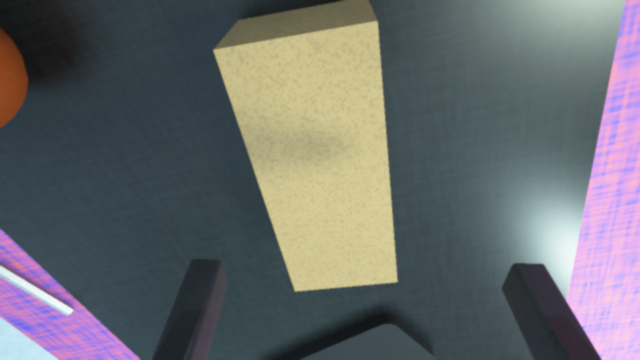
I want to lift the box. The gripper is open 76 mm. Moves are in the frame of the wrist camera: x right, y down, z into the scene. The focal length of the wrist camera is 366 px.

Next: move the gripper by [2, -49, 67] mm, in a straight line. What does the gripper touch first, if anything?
The box

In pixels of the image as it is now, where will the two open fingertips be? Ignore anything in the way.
[267, 128] and [434, 129]

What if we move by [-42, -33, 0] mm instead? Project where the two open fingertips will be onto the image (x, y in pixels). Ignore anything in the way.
[71, 151] and [349, 153]

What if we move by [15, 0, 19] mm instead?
[285, 257] and [522, 260]

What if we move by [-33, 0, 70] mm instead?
[192, 234] and [356, 236]

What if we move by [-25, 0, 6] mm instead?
[143, 267] and [406, 270]

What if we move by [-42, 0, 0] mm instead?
[70, 272] and [348, 276]
